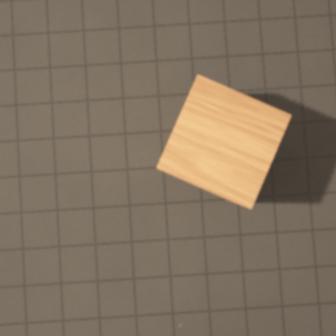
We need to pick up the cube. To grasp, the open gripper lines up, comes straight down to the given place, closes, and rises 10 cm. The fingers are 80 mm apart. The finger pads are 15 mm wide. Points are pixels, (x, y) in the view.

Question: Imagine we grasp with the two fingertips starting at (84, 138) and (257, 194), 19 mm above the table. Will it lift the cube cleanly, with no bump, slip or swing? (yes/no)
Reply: yes
